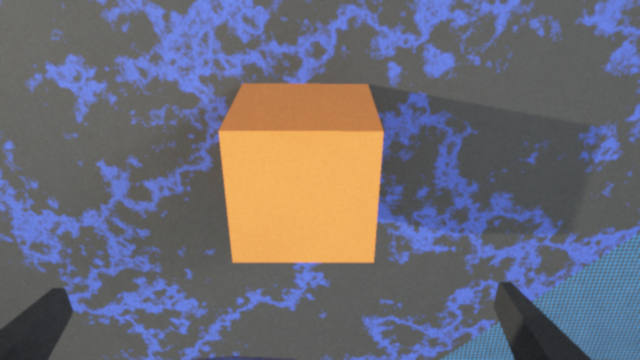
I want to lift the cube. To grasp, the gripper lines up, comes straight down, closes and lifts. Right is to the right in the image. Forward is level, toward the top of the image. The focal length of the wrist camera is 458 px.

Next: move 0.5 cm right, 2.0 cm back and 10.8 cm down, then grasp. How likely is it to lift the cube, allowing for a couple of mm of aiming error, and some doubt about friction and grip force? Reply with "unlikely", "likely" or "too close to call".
likely

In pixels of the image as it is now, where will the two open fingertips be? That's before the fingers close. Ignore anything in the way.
(199, 171) and (421, 167)

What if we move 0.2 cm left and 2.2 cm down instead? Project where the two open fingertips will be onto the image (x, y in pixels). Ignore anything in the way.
(98, 245) and (462, 240)

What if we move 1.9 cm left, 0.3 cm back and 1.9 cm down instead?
(39, 260) and (405, 255)

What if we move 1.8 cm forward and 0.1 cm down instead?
(50, 236) and (509, 229)
